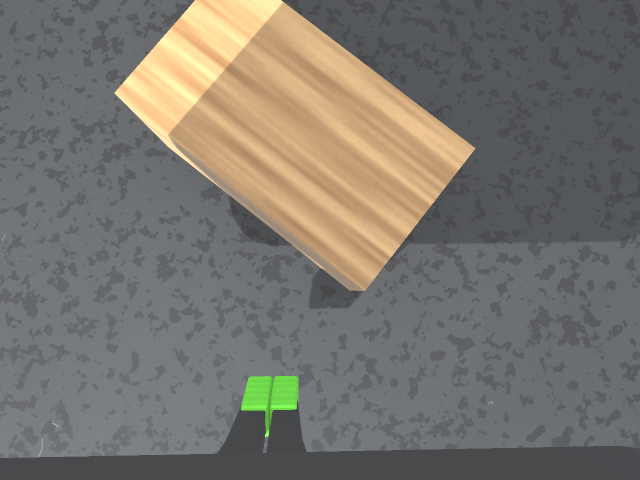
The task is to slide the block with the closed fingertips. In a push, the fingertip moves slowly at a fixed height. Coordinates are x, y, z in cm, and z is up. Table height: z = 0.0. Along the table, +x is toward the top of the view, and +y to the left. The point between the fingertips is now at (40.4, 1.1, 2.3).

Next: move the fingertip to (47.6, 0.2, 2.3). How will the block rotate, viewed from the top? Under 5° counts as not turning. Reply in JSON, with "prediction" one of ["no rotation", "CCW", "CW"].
{"prediction": "CCW"}

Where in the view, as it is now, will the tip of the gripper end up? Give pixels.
(307, 115)
